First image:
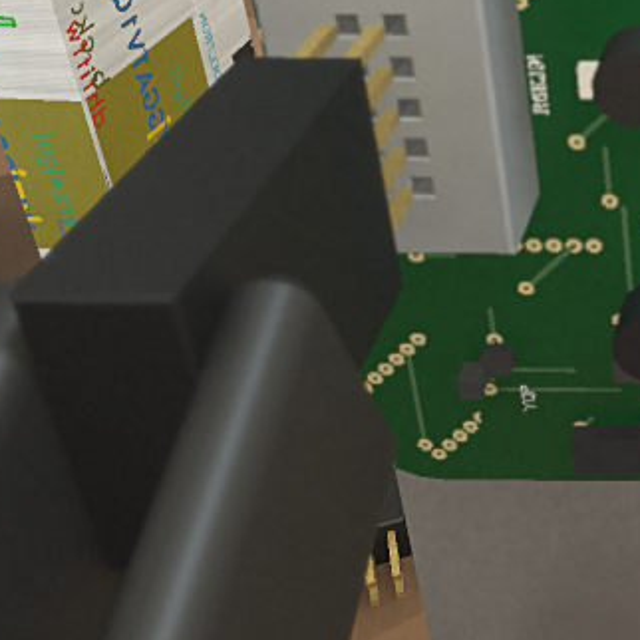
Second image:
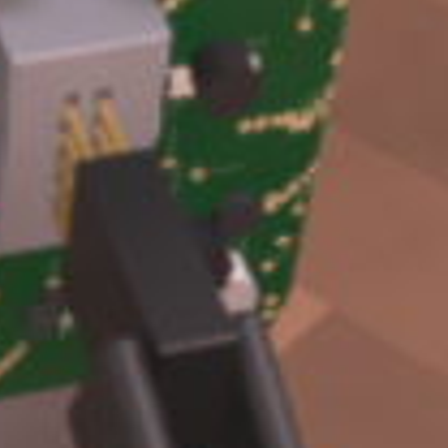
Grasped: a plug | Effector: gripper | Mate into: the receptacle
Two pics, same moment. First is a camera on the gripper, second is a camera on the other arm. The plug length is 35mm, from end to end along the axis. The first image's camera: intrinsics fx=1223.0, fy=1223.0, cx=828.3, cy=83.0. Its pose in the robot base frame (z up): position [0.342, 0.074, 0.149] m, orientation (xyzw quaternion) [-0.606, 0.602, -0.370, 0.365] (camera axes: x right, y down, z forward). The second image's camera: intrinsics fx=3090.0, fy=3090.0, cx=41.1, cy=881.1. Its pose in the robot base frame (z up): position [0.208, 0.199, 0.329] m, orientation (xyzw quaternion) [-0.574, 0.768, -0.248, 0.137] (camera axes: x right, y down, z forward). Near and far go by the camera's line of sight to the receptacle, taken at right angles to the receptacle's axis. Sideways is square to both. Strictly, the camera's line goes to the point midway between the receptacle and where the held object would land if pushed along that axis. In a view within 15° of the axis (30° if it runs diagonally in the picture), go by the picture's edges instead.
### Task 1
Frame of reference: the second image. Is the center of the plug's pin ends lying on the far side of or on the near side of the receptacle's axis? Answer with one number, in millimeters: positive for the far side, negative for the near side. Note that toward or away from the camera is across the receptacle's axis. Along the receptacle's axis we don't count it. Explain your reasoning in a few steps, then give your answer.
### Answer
The second image: leading end at (77, 158), receptacle at (80, 150)
The first image: leading end at (369, 114), receptacle at (385, 109)
Let g be the gap along the axis, d the offset away from the second image's camera, and s the offset to the right in the second image
s ≈ -0.6 mm
In the second image it looks 0.6 mm out along the axis: 0.75 g + 0.67 d = 0.6
In the first image it looks -0.7 mm across the axis (right is positive): 0.86 d + 0.52 s = -0.7
Solving: g = 1.2 mm, d = -0.5 mm
So: -0.5

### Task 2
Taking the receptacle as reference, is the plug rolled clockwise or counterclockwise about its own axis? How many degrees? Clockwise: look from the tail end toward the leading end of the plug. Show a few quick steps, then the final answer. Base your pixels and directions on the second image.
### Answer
Across its leading end, its midline runs from (56, 162) to (98, 154)
Matched to the receptacle, that would run from (56, 162) to (98, 154)
So it's rolled about 0°
So: 0 degrees

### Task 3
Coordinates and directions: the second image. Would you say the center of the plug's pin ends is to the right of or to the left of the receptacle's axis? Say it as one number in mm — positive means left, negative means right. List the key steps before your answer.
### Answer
Leading end at (77, 158), receptacle at (80, 150)
Gap along the axis ≈ 1.3 mm
Pushed straight in, it lands at (73, 149)
Its miss has a component of 6.0 px left
Scale that way ≈ 9.82 px/mm
Offset = 6.0 / 9.82 = 0.6 mm
So: 0.6
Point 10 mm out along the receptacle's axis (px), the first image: (338, 178)
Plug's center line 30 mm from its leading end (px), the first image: (182, 383)
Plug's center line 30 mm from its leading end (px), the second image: (173, 373)
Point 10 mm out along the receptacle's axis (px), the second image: (111, 219)
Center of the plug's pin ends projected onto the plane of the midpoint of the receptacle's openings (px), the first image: (375, 106)
